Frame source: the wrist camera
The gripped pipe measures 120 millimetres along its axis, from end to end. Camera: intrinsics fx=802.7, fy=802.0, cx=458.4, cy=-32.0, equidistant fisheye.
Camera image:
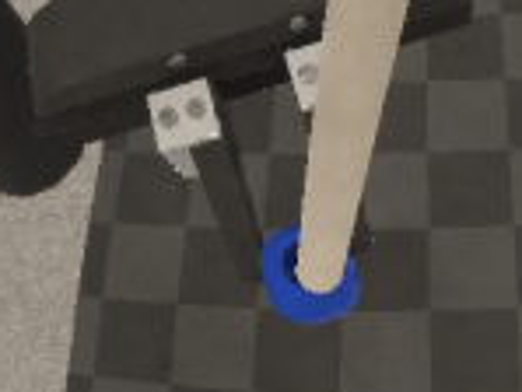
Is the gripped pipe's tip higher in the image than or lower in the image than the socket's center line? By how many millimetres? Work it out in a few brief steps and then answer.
Tip at (319, 272), socket at (306, 262)
Gap along the axis ≈ 10.2 mm
Pushed straight in, it lands at (324, 275)
Its miss has a component of 12.1 px toward the bottom of the picture
Scale that way ≈ 4.1 px/mm
Offset = 12.1 / 4.1 = 3.0 mm
=> 3.0 mm lower
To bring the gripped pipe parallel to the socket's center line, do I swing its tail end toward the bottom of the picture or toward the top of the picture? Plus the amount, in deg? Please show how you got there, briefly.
Tip at (319, 272)
50 mm back along its center line: (336, 167)
If it were straight, that would be at (284, 246)
The difference has a component of 83.1 px toward the top of the picture
At about 5.76 px/mm, that's 83.1 / 5.76 = 14.4 mm
Its tail end leans asin(14.4 / 50) = 17° that way, so its tip points toward the bottom of the picture
=> 17° down
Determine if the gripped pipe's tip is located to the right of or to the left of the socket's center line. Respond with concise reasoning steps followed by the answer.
Tip at (319, 272), socket at (306, 262)
Gap along the axis ≈ 10.2 mm
Pushed straight in, it lands at (324, 275)
Its miss has a component of 17.8 px to the right
Scale that way ≈ 4.17 px/mm
Offset = 17.8 / 4.17 = 4.3 mm
=> Right
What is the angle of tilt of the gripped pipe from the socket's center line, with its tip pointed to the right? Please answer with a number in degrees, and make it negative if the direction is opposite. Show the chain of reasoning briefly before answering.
Tip at (319, 272)
50 mm back along its center line: (336, 167)
If it were straight, that would be at (284, 246)
The difference has a component of 46.8 px to the right
At about 5.86 px/mm, that's 46.8 / 5.86 = 8.0 mm
Its tail end leans asin(8.0 / 50) = 9° that way, so its tip points to the left
=> -9
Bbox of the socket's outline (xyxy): [281, 238, 332, 288]
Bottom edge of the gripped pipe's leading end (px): (318, 293)
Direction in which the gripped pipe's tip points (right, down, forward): [-0.21, 0.68, 0.71]
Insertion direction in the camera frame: [-0.05, 0.45, 0.89]
